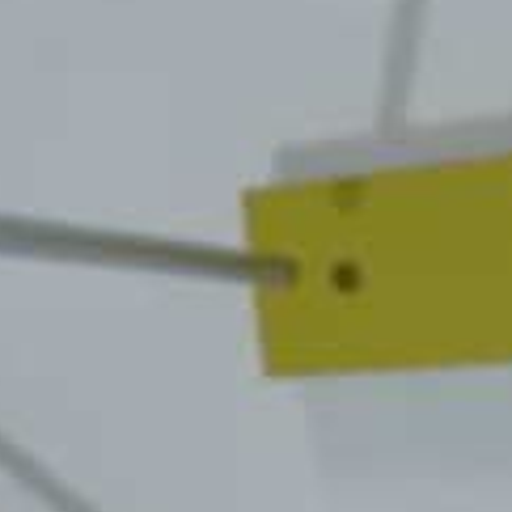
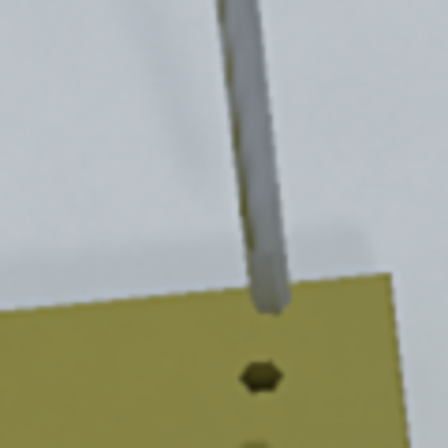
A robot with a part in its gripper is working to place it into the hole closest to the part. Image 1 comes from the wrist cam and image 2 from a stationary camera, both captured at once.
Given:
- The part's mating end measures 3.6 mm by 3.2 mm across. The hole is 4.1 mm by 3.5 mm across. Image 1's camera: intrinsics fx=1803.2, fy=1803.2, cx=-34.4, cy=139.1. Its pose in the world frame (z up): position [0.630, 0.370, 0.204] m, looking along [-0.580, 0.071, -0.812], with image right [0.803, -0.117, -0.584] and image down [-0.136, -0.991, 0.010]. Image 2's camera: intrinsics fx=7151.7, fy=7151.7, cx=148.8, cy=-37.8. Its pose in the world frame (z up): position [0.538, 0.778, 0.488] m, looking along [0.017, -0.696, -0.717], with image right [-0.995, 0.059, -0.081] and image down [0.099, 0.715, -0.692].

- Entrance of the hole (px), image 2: (261, 377)
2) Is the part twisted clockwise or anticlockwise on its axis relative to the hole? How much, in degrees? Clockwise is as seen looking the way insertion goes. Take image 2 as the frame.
Can't tell exactly from this view: probably between 25.0° clockwise and 3.0° anticlockwise. A closer look or another angle would help.
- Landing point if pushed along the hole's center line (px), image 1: (332, 265)
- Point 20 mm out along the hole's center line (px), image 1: (268, 290)
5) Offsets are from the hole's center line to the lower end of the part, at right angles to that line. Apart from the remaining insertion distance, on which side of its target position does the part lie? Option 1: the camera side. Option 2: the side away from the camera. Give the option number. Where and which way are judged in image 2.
1
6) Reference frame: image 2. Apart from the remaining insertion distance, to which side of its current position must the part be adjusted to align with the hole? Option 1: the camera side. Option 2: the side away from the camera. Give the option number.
2
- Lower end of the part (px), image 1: (288, 272)
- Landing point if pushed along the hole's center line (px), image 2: (279, 388)
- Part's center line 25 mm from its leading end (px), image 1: (175, 257)
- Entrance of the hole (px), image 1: (346, 276)
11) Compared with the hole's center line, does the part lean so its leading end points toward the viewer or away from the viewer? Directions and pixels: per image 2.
Away
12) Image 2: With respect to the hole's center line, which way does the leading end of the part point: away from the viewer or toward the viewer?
Away
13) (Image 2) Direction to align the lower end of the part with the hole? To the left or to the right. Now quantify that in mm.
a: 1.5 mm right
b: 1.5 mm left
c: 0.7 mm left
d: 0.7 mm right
b
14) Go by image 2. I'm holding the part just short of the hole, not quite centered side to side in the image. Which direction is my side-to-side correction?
Leftward.
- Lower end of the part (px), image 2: (270, 300)
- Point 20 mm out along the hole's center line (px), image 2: (245, 226)
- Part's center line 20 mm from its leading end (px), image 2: (256, 169)
